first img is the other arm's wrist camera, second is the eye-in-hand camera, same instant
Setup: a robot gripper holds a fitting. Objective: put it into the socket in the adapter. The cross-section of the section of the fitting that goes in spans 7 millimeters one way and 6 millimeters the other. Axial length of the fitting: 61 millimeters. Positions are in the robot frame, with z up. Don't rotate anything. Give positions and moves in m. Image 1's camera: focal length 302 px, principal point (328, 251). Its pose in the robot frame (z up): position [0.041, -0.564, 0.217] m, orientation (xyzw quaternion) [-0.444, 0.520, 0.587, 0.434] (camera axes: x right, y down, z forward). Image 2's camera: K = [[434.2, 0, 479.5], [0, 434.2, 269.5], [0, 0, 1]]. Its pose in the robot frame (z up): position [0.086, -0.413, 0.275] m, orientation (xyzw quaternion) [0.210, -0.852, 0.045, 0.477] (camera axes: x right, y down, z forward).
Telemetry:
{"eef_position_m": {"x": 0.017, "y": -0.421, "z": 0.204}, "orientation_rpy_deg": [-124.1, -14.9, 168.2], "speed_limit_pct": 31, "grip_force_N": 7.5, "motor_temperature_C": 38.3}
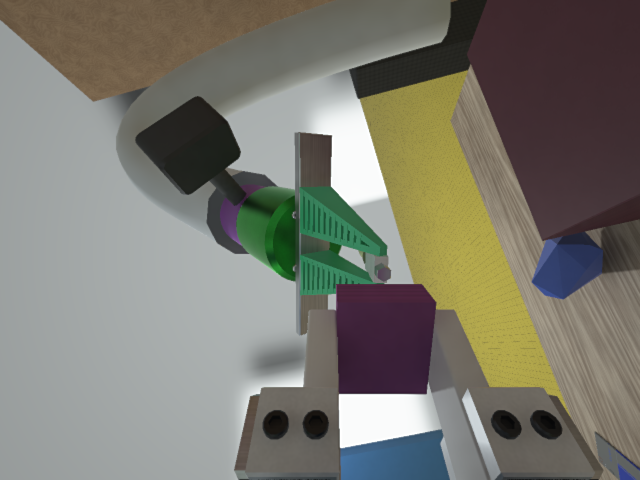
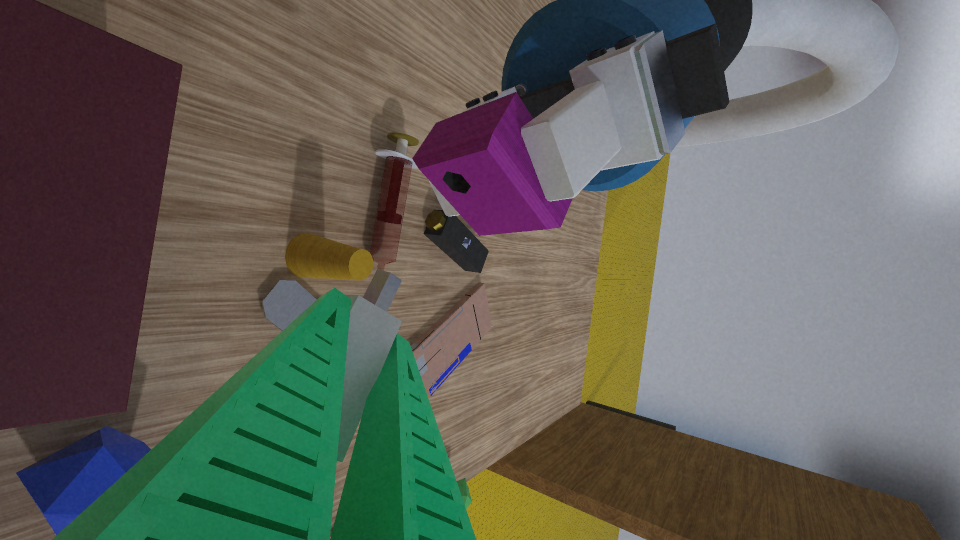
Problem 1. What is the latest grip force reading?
7.5 N
